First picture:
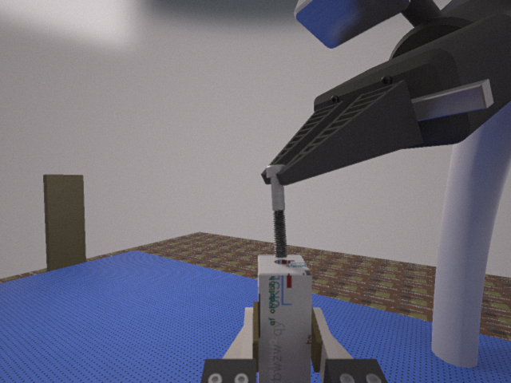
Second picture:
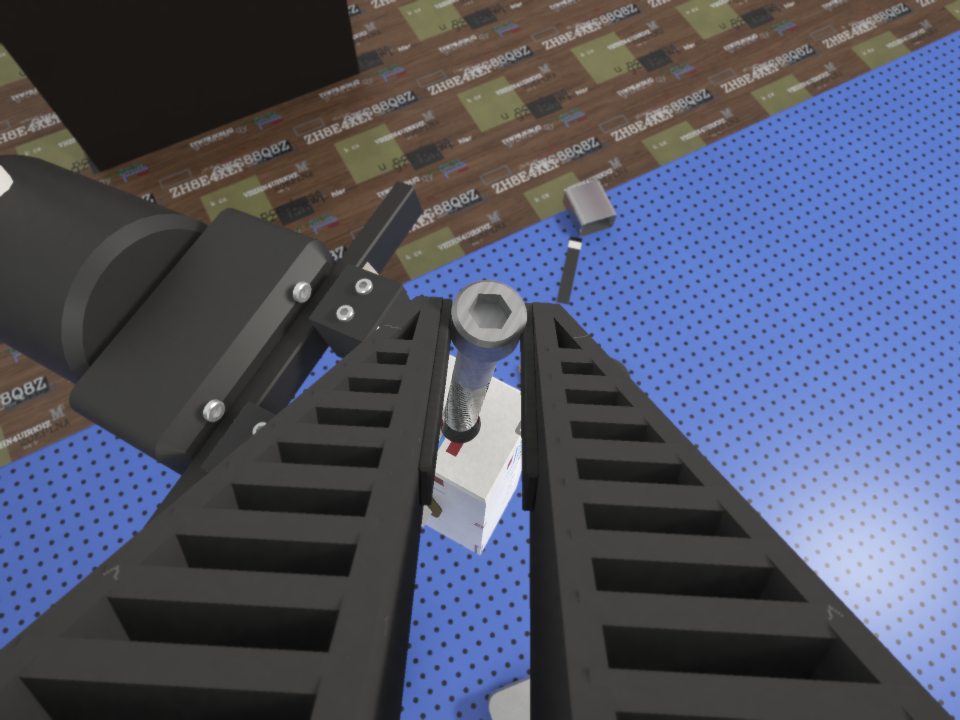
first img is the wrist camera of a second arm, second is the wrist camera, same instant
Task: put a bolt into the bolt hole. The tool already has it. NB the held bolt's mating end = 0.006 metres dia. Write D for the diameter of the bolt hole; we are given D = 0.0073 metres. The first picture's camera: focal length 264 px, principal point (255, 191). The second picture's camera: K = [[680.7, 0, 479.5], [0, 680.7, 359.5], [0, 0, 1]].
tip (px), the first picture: (281, 257)
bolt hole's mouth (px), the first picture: (282, 261)
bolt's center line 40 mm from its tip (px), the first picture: (276, 168)
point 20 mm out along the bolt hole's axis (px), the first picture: (282, 217)
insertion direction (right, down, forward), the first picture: [0.00, 1.00, 0.06]
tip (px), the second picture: (460, 416)
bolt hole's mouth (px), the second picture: (460, 423)
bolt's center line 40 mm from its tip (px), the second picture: (489, 314)
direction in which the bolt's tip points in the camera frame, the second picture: [-0.11, 0.39, 0.92]
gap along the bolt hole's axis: 2.3 mm
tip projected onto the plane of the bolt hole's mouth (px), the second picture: (460, 420)
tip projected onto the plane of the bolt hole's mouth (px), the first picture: (281, 262)
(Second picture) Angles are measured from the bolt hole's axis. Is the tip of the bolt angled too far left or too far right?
Too far left
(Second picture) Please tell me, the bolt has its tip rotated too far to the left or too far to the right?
Too far to the left.
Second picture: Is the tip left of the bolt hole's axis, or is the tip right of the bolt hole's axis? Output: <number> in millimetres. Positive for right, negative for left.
0.1
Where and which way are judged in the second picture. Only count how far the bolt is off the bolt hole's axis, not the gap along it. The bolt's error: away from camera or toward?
Away from the camera.
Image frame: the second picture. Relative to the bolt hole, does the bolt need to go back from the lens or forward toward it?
Forward toward the lens, 0.6 mm.
